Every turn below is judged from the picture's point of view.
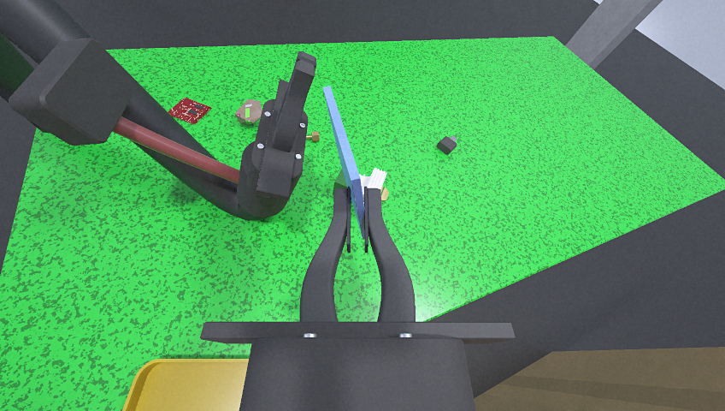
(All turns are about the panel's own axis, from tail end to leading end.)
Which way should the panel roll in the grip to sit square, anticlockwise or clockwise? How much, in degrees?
5.2° clockwise

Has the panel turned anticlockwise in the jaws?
yes

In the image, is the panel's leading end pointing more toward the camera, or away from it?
away
